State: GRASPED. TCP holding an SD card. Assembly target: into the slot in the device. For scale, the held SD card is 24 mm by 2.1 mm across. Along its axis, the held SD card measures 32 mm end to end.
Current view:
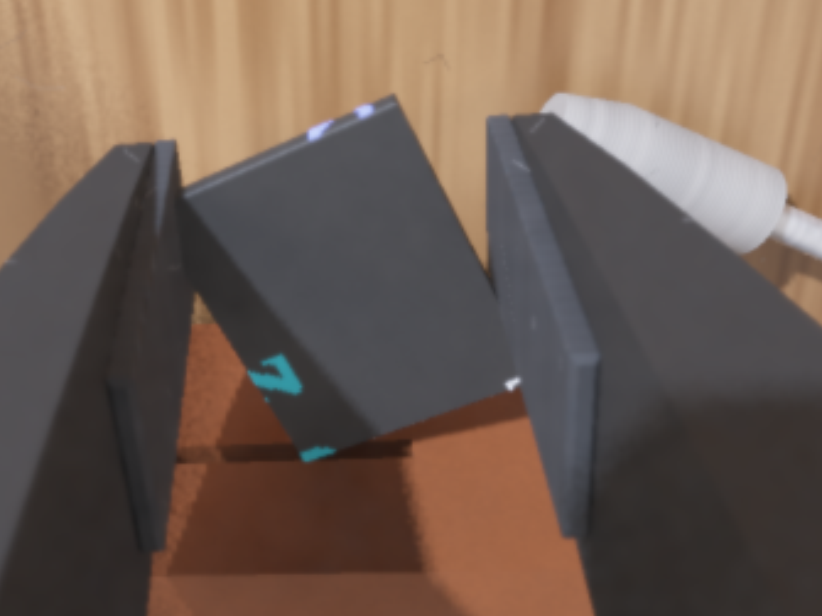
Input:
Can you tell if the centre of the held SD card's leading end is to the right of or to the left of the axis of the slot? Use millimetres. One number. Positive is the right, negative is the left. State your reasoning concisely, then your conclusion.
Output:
Leading end at [417, 416], slot at [290, 451]
Gap along the axis ≈ 5.5 mm
Pushed straight in, it lands at [419, 458]
Its miss has a component of 128.3 px to the right
Scale that way ≈ 10.05 px/mm
Offset = 128.3 / 10.05 = 12.8 mm
Answer: 12.8
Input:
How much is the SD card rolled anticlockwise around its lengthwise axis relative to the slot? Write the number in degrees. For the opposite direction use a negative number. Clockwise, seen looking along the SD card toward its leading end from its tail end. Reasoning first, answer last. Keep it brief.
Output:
Across its leading end, its midline runs from [306, 456] to [536, 373]
Matched to the slot, that would run from [306, 454] to [537, 375]
So it's rolled about 1° anticlockwise
Answer: 1
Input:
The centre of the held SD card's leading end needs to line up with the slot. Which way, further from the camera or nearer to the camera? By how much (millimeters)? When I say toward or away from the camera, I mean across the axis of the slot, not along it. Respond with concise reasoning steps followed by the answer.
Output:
Leading end at [417, 416], slot at [290, 451]
Gap along the axis ≈ 5.5 mm
Pushed straight in, it lands at [419, 458]
Its miss has a component of 12.1 px nearer to the camera
Scale that way ≈ 7.09 px/mm
Offset = 12.1 / 7.09 = 1.7 mm
Answer: Further, 1.7 mm
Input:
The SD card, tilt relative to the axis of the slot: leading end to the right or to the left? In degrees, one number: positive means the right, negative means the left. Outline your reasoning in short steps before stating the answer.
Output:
Leading end at [417, 416]
30 mm back along its center line: [277, 172]
If it were straight, that would be at [407, 143]
The difference has a component of 131.7 px to the left
At about 11.75 px/mm, that's 131.7 / 11.75 = 11.2 mm
Its tail end leans asin(11.2 / 30) = 22° that way, so its leading end points to the right
Answer: 22
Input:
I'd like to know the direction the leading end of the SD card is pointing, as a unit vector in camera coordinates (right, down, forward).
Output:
[0.48, 0.79, 0.37]
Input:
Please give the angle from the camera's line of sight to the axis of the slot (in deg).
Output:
47°
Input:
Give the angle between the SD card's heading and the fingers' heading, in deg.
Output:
91°
